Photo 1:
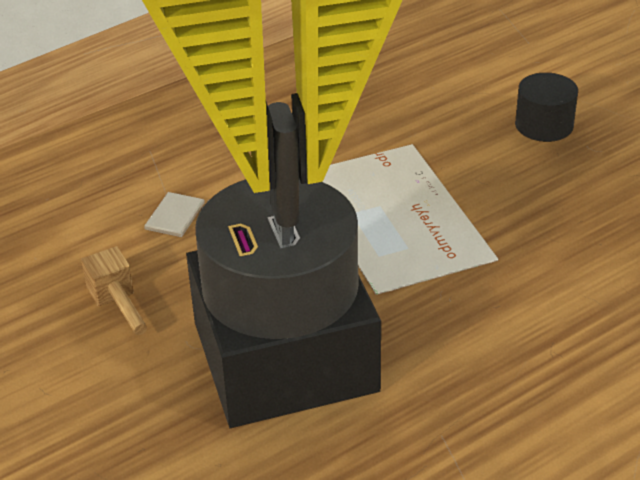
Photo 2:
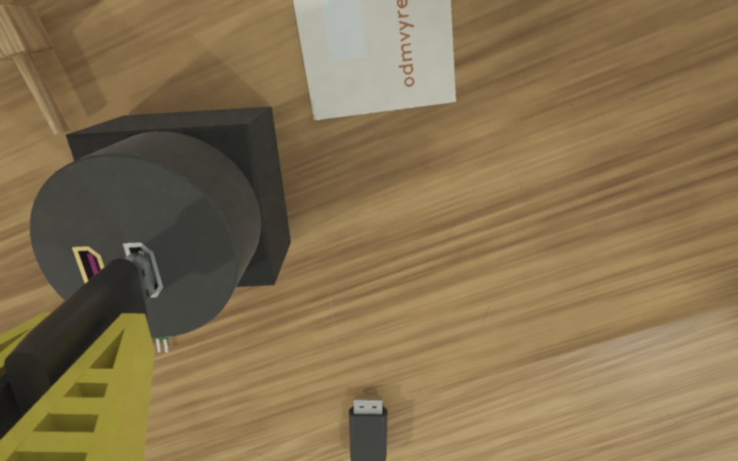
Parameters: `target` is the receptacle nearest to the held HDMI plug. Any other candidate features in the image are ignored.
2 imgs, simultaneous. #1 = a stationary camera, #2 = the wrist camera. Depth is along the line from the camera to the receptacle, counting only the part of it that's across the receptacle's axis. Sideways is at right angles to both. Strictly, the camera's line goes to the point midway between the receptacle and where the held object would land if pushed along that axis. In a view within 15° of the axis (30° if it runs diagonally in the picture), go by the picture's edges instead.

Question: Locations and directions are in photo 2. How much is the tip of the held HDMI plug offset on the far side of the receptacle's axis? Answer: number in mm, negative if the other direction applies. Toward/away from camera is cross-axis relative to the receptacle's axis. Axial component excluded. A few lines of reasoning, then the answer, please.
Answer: Photo 2: leading end at (143, 275), receptacle at (144, 270)
Photo 1: leading end at (284, 232), receptacle at (284, 230)
Let g be the gap along the axis, d the offset away from photo 2's camera, and s the offset to the right in photo 2
s ≈ 0.7 mm
In photo 2 it looks 1.2 mm out along the axis: 0.62 g + 0.78 d = 1.2
In photo 1 it looks -0.6 mm out along the axis: 0.77 g - 0.52 d - 0.37 s = -0.6
Solving: g = 0.4 mm, d = 1.2 mm
Final answer: 1.2

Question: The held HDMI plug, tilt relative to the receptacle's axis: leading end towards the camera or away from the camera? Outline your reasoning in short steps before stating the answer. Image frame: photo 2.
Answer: If it were straight, the held HDMI plug would be seen about 39° from end-on
It's seen about 36° from end-on
Its rear end leans 39 - 36 = 3° towards the camera, so its leading end points away from the camera
Final answer: Away
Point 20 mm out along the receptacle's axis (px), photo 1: (282, 183)
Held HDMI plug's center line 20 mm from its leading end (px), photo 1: (283, 184)
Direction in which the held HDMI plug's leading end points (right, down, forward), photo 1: [0.00, 0.78, 0.63]
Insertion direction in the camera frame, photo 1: [0.02, 0.75, 0.66]
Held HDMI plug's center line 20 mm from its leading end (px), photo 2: (106, 315)
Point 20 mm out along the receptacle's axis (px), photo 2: (105, 311)
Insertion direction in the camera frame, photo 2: [0.00, -0.40, 0.92]
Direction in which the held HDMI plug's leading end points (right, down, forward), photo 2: [-0.03, -0.37, 0.93]
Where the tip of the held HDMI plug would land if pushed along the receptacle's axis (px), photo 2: (144, 275)
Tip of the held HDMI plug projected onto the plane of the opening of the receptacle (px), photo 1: (284, 233)

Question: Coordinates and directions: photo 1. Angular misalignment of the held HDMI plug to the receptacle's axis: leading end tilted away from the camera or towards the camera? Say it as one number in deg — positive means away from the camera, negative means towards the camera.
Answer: -2

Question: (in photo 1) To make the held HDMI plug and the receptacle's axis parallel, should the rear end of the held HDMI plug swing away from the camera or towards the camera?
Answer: Towards

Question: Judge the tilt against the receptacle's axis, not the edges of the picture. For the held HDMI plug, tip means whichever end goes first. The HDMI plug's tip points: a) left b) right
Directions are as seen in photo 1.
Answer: a

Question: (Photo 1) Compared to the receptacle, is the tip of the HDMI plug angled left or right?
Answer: Left.
